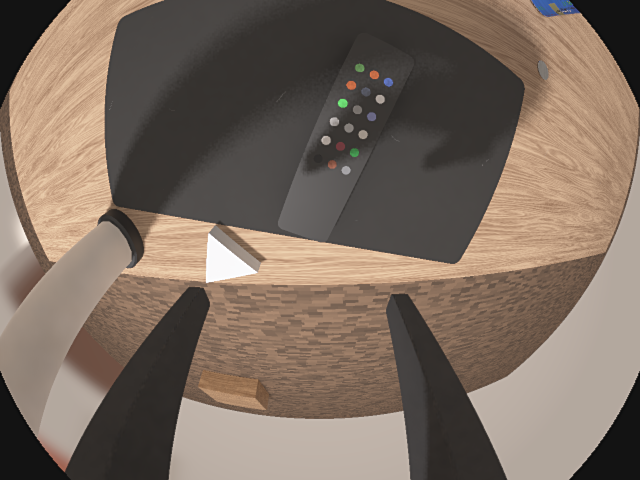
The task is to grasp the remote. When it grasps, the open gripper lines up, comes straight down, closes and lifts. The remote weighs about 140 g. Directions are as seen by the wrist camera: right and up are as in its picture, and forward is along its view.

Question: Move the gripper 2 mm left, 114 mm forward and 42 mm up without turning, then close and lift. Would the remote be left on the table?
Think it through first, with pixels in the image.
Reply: Open fingertips: [261, 225] and [350, 227]
Their height above the table: 6 mm
Way in: clear.
The fingers overlap it by 14 mm from their tips.
They meet a corner or a slope.
That's too steep for friction to hold.
Answer: Yes

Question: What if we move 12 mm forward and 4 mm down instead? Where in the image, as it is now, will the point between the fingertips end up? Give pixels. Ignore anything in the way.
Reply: [296, 303]

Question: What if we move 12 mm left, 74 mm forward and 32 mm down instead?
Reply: [290, 313]

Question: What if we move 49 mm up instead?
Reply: [293, 191]

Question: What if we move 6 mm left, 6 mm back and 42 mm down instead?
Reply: [284, 385]

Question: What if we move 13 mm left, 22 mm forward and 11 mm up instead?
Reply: [274, 270]

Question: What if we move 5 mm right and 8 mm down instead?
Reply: [305, 319]

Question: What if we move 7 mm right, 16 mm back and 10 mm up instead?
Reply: [308, 288]

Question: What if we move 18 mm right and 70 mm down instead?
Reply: [330, 414]
